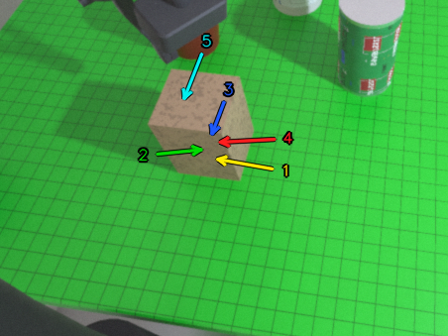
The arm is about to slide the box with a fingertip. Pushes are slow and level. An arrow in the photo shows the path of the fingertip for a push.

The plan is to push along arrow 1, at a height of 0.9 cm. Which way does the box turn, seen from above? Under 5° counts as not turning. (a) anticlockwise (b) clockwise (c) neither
b
